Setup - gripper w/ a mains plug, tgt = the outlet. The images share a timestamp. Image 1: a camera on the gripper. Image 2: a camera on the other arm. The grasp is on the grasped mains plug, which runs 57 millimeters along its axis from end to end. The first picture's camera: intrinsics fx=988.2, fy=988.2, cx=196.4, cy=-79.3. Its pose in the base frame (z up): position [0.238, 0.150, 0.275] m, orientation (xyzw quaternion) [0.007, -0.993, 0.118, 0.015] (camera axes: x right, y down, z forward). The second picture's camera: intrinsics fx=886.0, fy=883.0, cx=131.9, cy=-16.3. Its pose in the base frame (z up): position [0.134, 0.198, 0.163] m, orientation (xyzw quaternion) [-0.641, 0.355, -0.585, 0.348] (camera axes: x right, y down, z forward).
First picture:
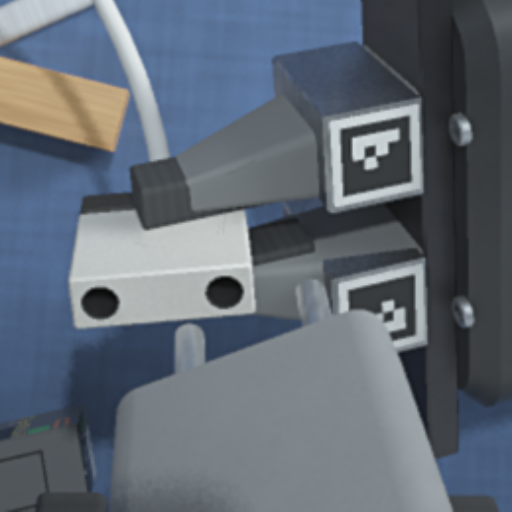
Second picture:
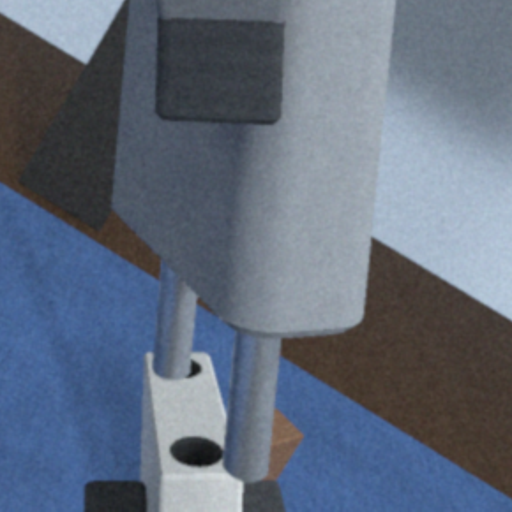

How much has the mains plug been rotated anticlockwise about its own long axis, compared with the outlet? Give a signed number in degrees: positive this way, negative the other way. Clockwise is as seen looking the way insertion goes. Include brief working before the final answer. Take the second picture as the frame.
Across its leading end, its midline runs from (185, 420) to (221, 416)
Matched to the outlet, that would run from (184, 417) to (223, 419)
So it's rolled about 17° anticlockwise
Final answer: 17
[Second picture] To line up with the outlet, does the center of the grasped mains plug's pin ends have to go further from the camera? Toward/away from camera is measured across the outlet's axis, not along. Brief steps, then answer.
The second picture: leading end at (203, 418), outlet at (187, 405)
The first picture: leading end at (249, 313), outlet at (162, 297)
Let g be the gap along the axis, d the offset away from the second picture's camera, and s the offset to the right in the second picture
s ≈ 1.9 mm
In the second picture it looks -1.1 mm out along the axis: 0.88 g + 0.47 d = -1.1
In the first picture it looks 12.8 mm across the axis (right is positive): -1.0 d + 0.02 s = 12.8
Solving: g = 5.6 mm, d = -12.8 mm
Final answer: yes
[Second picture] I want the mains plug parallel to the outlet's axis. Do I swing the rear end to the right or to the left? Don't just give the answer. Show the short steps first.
Leading end at (203, 418)
30 mm back along its center line: (230, 138)
If it were straight, that would be at (212, 136)
The difference has a component of 18.3 px to the right
At about 9.71 px/mm, that's 18.3 / 9.71 = 1.9 mm
Its rear end leans asin(1.9 / 30) = 4° that way, so its leading end points to the left
Final answer: left
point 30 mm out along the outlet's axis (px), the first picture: (159, 451)
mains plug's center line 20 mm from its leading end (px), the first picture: (260, 406)
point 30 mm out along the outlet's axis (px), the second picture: (194, 159)
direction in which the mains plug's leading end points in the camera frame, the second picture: [-0.09, 0.99, 0.05]
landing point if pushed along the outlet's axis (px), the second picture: (202, 469)
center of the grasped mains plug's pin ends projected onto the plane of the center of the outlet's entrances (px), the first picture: (246, 289)
